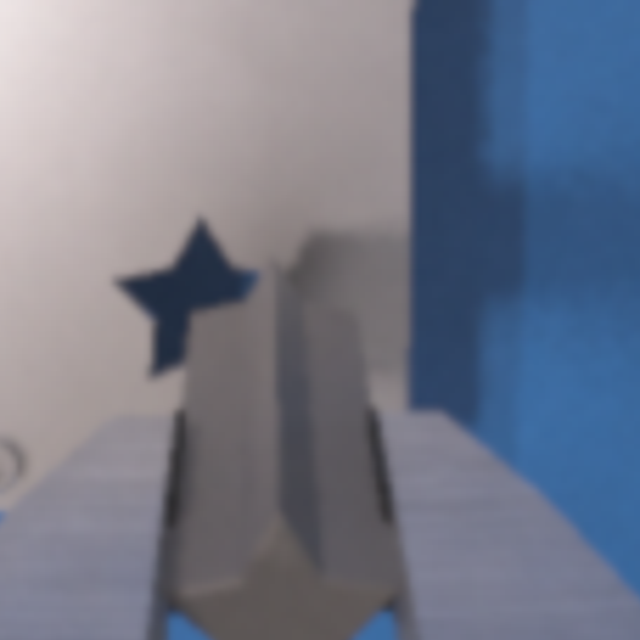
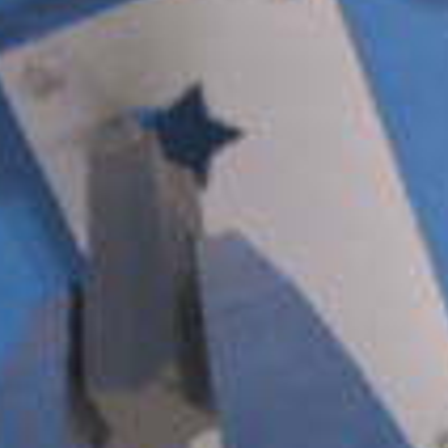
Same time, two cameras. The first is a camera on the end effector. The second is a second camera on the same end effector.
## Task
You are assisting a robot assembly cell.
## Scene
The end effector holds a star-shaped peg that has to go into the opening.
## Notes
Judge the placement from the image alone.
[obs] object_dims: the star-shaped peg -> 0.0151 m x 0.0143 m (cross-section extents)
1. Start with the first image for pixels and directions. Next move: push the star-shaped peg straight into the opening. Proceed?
Not yet. Move the star-shaped peg 6.8 mm to the left. Then slide it straight in.
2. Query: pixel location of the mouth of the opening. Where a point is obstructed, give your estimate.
[202, 307]
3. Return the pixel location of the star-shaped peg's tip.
[274, 336]
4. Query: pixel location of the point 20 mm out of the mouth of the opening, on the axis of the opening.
[195, 377]
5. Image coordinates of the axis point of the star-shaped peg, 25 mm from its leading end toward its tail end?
[276, 436]
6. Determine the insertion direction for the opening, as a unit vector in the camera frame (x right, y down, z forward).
[-0.10, -0.20, 0.97]
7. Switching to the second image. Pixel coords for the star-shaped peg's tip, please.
[137, 177]
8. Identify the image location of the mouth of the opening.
[182, 138]
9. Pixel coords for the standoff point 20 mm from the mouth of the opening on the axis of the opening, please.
[191, 200]
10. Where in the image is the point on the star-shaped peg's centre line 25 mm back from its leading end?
[143, 265]
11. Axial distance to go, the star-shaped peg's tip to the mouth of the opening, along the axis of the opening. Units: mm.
7.9 mm
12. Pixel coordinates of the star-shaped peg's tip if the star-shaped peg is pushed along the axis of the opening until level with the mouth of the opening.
[136, 154]
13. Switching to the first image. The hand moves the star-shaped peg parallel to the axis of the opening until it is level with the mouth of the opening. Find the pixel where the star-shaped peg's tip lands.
[273, 310]
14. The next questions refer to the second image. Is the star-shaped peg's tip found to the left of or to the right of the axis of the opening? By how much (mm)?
6.6 mm left
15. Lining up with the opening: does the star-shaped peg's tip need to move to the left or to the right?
Right
